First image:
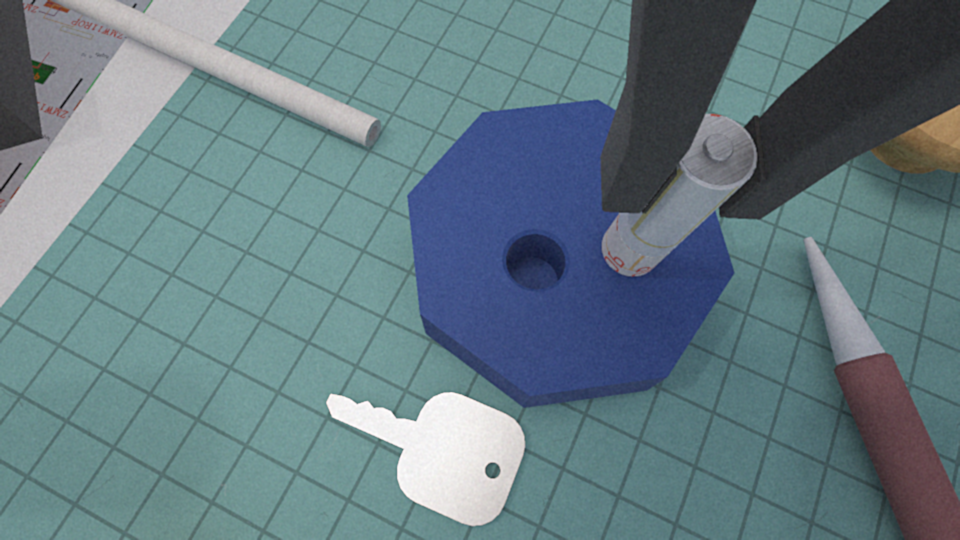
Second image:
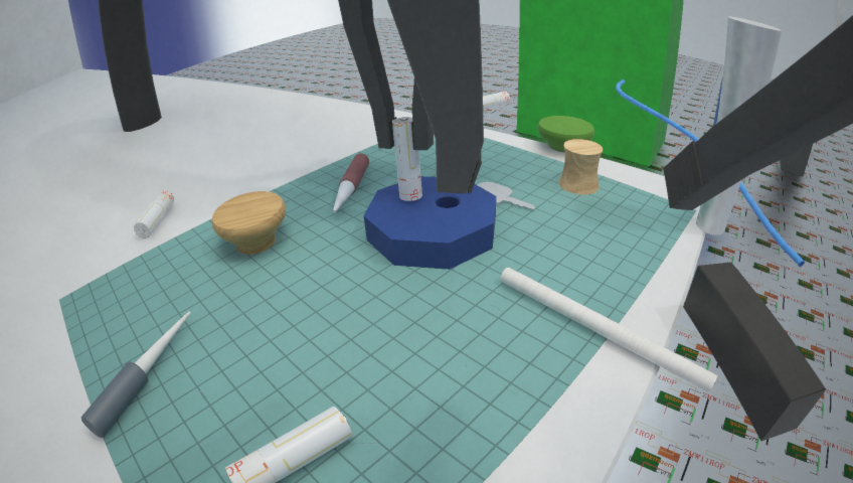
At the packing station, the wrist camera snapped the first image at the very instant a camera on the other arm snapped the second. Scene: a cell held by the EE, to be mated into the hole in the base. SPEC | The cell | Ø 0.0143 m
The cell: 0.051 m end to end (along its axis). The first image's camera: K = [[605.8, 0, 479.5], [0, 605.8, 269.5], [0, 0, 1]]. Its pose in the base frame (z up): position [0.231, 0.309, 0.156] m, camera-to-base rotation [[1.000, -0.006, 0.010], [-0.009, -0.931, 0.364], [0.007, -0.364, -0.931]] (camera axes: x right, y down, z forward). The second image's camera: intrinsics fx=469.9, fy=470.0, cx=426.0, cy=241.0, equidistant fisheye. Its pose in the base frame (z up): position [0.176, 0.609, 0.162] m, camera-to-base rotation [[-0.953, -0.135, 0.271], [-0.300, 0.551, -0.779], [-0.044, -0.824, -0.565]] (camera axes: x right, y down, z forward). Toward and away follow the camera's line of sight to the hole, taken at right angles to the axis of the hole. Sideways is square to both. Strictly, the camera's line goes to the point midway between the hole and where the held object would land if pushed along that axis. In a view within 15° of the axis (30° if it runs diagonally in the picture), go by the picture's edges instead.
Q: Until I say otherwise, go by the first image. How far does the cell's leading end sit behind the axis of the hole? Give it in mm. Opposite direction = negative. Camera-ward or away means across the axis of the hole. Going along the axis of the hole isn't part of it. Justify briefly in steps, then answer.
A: The first image: tip at [630, 249], hole at [536, 259]
The second image: tip at [411, 196], hole at [447, 201]
Let g be the gap along the axis, d the offset away from the first image's camera, and s the offset to the right in the first image
s ≈ 20.1 mm
In the first image it looks 8.0 mm out along the axis: 0.39 g + 0.91 d - 0.16 s = 8.0
In the second image it looks 3.5 mm out along the axis: 0.87 g - 0.37 d + 0.32 s = 3.5
Solving: g = 1.6 mm, d = 11.6 mm
=> 11.6
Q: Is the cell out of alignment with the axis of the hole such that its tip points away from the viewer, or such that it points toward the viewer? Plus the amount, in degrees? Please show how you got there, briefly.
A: Tip at [630, 249]
50 mm back along its center line: [716, 149]
If it were straight, that would be at [700, 132]
The difference has a component of 10.6 px toward the viewer
At about 4.91 px/mm, that's 10.6 / 4.91 = 2.2 mm
Its back end leans asin(2.2 / 50) = 3° that way, so its tip points away from the viewer
=> 3° away
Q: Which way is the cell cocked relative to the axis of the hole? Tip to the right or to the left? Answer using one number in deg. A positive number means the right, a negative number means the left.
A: -4
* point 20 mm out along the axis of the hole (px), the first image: [544, 224]
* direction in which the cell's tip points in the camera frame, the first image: [-0.05, 0.30, 0.95]
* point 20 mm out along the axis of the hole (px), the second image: [446, 172]
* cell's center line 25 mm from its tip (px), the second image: [407, 159]
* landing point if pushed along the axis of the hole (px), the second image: [411, 198]
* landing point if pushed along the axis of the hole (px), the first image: [628, 251]
